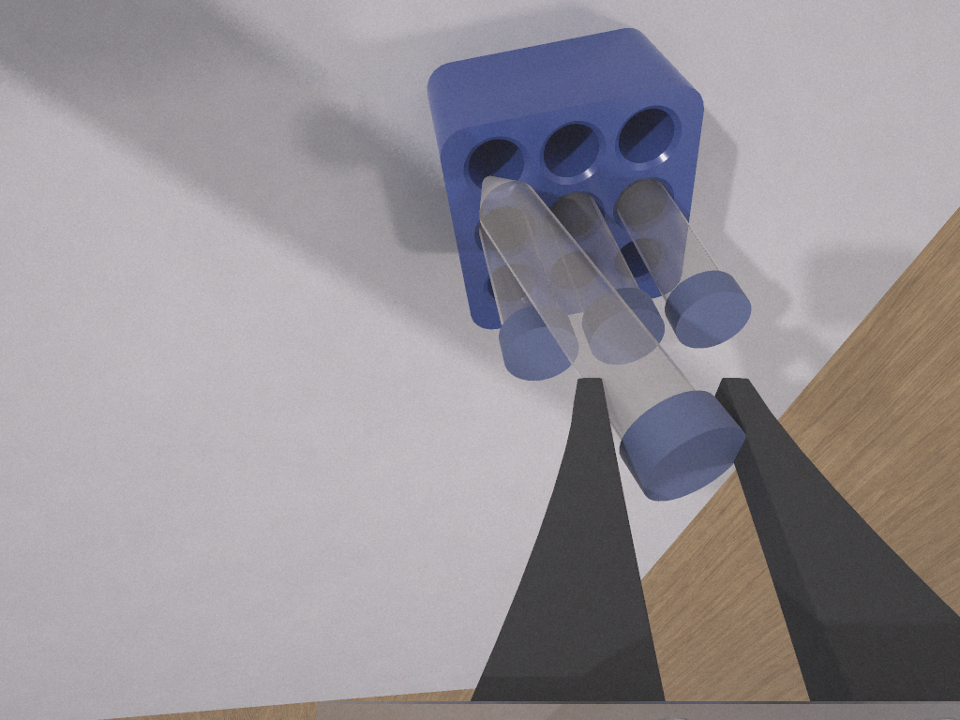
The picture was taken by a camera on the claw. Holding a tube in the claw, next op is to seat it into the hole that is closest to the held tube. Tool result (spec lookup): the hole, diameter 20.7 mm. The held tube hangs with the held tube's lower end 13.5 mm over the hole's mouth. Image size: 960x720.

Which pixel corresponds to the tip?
(489, 182)
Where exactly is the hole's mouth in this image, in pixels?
(497, 168)
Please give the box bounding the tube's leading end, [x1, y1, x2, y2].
[482, 175, 495, 189]
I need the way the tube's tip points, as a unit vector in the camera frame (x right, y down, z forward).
[-0.34, -0.67, 0.66]
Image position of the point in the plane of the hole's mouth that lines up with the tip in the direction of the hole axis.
(483, 163)
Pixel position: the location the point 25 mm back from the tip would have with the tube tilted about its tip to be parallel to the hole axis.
(501, 223)
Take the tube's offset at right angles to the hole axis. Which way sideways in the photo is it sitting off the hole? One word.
left
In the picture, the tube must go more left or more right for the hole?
More right
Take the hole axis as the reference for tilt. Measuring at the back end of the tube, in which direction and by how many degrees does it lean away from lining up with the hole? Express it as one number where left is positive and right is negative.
-11°
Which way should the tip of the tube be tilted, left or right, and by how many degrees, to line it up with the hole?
Right, 11 degrees
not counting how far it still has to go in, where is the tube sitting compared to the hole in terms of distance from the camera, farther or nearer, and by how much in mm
nearer, 3.8 mm
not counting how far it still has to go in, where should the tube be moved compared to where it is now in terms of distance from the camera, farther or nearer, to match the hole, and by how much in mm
farther, 3.8 mm
